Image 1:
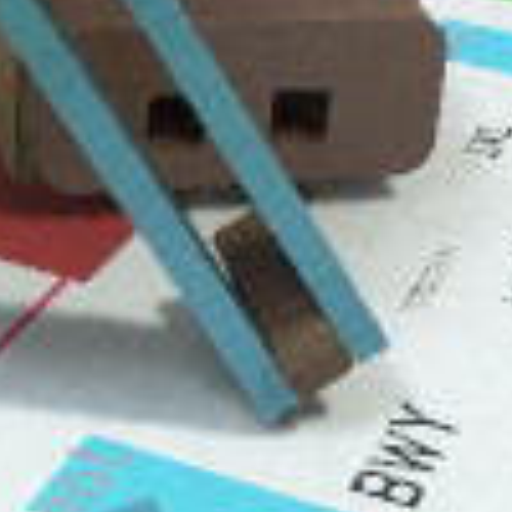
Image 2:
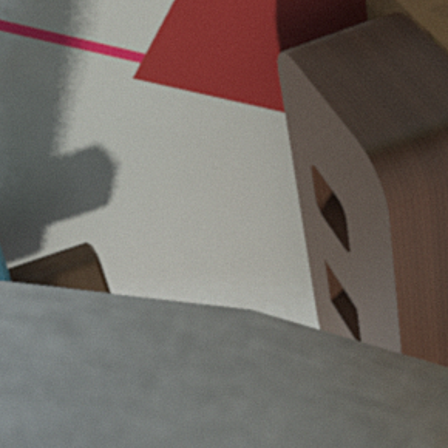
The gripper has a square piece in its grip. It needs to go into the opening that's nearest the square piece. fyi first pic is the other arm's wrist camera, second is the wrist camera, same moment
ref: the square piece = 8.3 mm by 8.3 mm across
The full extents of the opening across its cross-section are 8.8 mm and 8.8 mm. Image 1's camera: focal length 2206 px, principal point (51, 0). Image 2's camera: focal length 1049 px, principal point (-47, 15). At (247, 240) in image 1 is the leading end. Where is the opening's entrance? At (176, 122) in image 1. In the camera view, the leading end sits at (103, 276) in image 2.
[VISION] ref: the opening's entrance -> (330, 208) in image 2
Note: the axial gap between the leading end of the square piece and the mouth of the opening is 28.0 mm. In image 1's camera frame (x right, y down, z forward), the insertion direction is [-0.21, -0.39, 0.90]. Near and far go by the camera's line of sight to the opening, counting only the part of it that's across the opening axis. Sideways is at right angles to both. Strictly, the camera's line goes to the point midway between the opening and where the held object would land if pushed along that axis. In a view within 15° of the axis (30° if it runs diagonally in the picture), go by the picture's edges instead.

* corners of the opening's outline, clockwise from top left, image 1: (148, 96), (209, 93), (204, 149), (144, 152)
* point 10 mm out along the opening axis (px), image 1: (195, 154)
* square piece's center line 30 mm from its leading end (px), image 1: (315, 363)
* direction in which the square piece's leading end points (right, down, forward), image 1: [-0.19, -0.39, 0.90]
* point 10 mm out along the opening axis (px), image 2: (251, 236)
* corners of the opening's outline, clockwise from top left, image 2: (309, 158), (345, 208), (351, 258), (316, 208)
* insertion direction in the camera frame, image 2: [0.94, -0.34, -0.01]
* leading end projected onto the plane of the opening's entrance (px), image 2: (317, 200)
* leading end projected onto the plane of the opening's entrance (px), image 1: (190, 145)
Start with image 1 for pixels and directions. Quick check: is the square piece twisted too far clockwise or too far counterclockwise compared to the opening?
counterclockwise
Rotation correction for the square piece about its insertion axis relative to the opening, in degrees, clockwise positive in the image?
+33
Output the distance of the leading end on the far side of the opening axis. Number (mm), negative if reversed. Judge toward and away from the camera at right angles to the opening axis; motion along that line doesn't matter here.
4.4
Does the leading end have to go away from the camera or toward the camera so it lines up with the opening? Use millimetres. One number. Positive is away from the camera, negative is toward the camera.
-4.4
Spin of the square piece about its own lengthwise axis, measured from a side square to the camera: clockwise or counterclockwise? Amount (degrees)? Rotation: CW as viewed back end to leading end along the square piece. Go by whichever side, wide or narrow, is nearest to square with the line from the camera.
counterclockwise, 4 degrees
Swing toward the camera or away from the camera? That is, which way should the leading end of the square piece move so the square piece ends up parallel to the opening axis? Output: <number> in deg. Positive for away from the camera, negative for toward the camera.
-1
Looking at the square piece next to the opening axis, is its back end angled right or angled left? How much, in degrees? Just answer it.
left, 1 degree
